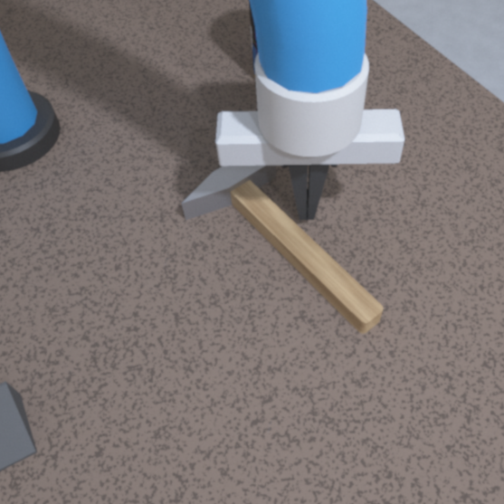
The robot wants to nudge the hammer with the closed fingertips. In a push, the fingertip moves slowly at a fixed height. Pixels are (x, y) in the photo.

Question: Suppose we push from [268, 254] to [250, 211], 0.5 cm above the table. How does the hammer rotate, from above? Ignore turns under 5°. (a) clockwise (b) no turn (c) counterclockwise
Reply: c
